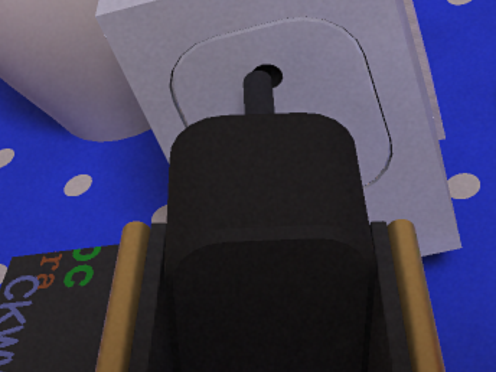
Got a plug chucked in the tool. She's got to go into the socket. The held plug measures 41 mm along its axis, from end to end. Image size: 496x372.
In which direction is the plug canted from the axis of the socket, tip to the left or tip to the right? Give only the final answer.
Left

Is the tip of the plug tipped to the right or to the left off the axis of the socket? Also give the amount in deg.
2° left

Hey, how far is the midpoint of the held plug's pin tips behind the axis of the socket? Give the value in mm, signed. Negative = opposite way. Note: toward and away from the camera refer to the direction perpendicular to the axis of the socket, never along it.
-0.4

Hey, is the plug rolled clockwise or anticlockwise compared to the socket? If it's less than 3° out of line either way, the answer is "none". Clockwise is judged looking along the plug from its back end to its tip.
Clockwise

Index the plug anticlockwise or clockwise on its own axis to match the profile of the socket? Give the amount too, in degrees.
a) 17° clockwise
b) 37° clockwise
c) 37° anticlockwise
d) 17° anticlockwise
d

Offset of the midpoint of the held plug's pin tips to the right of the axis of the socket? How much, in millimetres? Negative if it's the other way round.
-4.1

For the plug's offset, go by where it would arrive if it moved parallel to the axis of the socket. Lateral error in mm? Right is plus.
-4.1 mm

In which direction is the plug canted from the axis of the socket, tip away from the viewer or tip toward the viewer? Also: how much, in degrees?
1° away

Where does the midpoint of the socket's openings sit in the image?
[284, 121]

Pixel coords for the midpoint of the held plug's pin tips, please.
[258, 128]

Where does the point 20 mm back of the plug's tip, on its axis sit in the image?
[264, 219]

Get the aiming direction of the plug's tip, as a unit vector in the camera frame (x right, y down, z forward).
[-0.05, -0.60, 0.80]

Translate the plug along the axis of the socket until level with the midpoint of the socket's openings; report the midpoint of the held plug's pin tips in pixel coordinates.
[258, 120]
